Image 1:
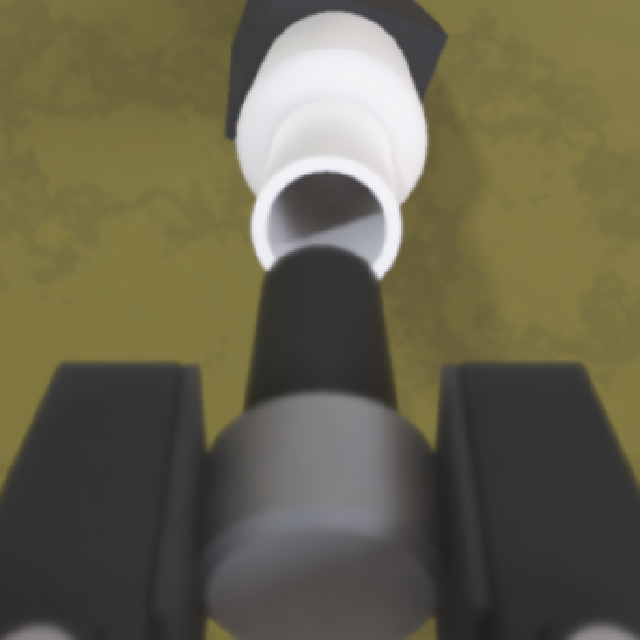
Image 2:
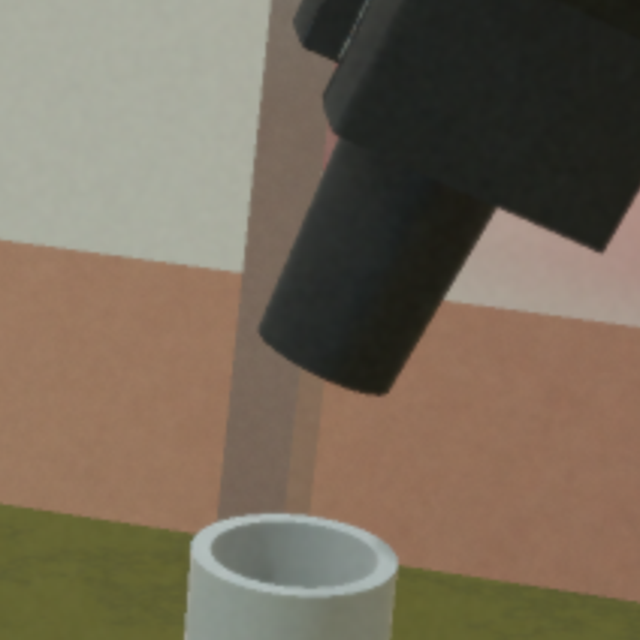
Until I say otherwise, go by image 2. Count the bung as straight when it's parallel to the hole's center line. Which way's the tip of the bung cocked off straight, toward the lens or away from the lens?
Toward
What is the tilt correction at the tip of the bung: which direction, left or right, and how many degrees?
Right, 21°
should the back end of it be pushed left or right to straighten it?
left
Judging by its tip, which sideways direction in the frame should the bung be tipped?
Right
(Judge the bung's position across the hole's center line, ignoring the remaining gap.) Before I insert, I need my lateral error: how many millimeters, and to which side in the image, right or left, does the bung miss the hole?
1 mm, right
